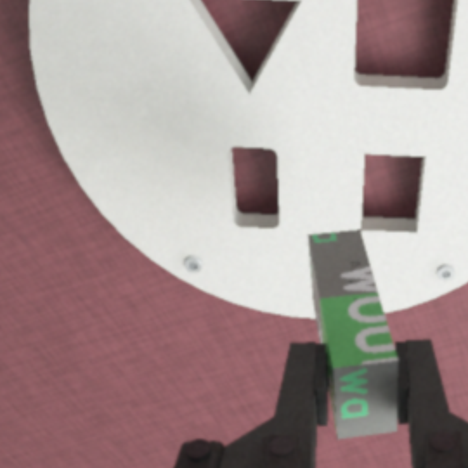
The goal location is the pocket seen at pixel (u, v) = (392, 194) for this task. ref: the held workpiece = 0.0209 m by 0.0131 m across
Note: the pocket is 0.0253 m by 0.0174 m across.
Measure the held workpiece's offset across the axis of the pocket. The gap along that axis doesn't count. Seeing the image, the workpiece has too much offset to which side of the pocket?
The left
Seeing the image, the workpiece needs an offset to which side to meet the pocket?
The right
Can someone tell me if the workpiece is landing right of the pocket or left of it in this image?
It's landing left of it.
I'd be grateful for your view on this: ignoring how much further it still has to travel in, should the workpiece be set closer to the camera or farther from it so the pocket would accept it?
farther
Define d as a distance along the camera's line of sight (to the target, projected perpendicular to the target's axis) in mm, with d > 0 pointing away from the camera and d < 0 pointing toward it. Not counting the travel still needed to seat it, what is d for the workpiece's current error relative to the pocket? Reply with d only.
-2.6
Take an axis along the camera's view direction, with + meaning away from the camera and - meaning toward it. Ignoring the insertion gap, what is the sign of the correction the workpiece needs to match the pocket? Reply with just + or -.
+
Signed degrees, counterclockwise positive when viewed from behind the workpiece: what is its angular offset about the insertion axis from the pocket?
+4
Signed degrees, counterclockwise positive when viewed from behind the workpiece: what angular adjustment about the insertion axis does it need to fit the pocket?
-4
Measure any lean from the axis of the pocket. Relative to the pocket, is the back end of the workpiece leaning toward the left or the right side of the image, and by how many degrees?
Toward the right side, 8 degrees
